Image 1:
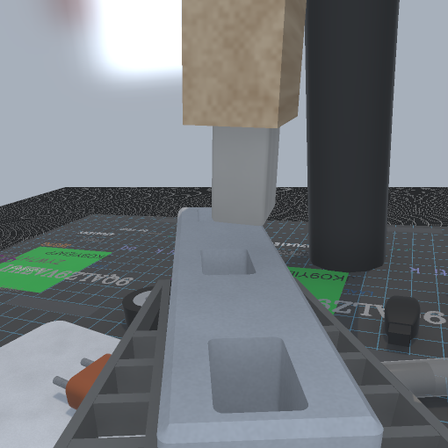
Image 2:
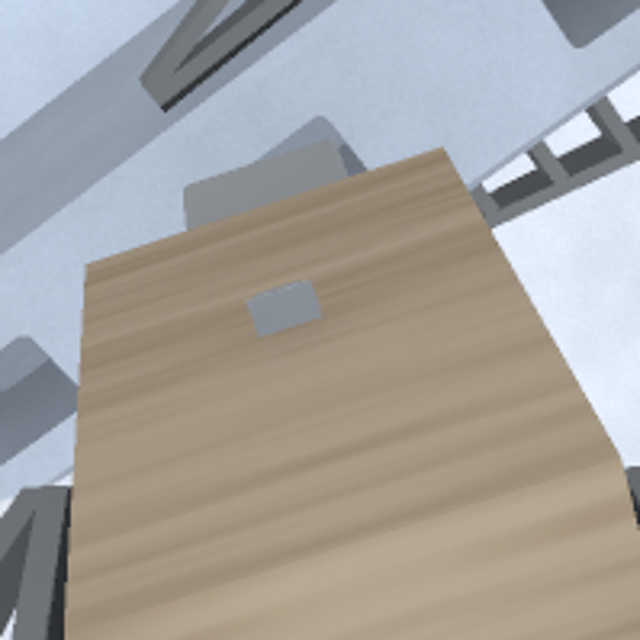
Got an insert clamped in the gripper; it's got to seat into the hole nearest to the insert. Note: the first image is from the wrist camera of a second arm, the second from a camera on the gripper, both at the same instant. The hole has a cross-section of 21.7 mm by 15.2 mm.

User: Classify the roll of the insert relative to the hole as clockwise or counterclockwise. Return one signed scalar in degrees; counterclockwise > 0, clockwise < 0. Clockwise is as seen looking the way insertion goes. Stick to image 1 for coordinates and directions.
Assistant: -20
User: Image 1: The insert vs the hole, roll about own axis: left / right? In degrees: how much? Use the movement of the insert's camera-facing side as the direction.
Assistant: 20 degrees left
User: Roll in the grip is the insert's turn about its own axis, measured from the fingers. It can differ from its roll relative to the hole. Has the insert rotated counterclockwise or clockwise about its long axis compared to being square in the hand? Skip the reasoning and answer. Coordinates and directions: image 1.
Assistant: Counterclockwise
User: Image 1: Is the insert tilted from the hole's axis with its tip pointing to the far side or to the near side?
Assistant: Far side
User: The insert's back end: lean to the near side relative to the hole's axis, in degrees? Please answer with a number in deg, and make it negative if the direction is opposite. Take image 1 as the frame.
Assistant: 2
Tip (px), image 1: (244, 213)
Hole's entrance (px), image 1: (226, 260)
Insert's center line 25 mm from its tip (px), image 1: (248, 126)
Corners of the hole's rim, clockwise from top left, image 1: (200, 249), (246, 248), (256, 274), (202, 275)
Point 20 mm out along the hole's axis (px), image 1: (227, 195)
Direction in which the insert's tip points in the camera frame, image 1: [-0.01, 0.94, 0.34]
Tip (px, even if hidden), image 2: (273, 209)
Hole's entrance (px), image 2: (293, 196)
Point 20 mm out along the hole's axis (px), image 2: (304, 252)
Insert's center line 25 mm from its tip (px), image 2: (290, 282)
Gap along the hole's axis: 14 mm
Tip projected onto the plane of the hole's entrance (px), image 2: (266, 171)
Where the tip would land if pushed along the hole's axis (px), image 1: (243, 259)
